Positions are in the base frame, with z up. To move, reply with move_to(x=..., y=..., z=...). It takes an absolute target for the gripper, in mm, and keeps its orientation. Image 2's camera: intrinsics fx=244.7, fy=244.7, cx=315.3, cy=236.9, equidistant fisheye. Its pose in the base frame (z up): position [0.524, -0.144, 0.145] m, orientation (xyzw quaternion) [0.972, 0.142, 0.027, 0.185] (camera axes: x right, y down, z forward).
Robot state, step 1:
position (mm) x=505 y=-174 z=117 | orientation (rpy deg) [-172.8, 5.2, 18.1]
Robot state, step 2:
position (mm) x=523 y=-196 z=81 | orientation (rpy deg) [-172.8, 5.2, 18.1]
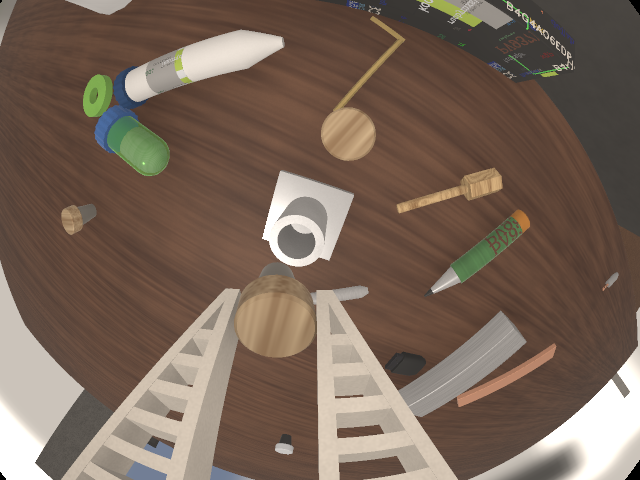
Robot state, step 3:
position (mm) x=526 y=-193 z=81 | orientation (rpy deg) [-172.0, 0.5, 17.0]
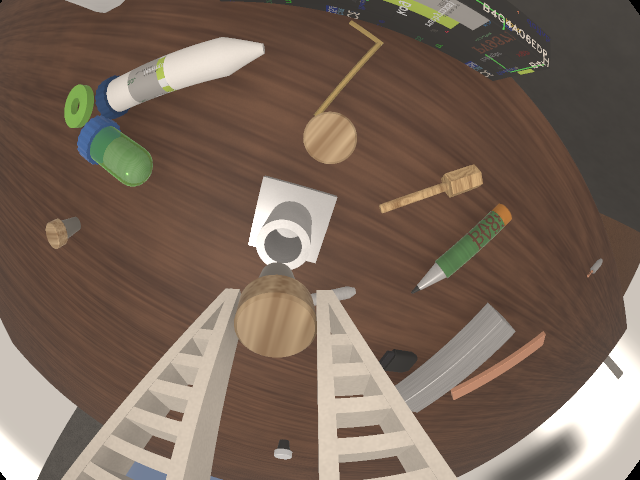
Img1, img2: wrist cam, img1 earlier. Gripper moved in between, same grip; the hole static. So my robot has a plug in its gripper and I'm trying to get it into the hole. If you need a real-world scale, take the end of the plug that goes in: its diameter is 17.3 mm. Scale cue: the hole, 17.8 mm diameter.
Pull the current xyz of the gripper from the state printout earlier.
x=526 y=-193 z=81
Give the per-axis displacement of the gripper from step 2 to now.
x=3 y=3 z=0
